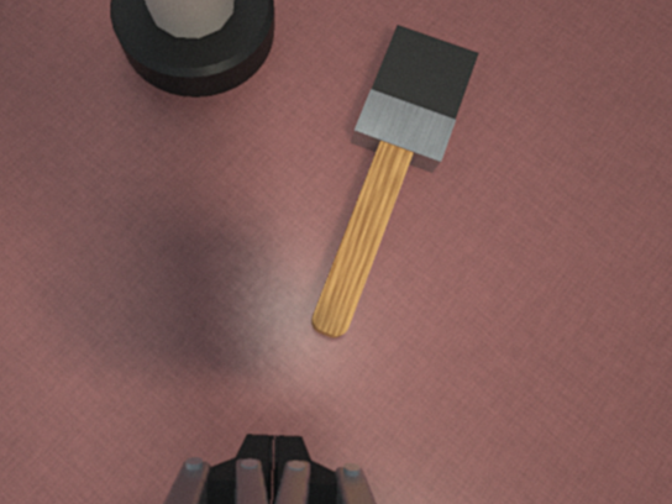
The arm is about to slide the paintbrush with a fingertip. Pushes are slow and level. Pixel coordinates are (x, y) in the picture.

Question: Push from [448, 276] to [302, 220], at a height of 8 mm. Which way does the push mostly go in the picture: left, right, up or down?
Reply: left

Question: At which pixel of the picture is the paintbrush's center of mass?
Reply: [394, 150]

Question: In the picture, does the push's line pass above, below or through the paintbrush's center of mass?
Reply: Below it

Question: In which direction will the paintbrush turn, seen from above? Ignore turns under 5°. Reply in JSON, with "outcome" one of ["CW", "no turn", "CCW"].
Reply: {"outcome": "CW"}
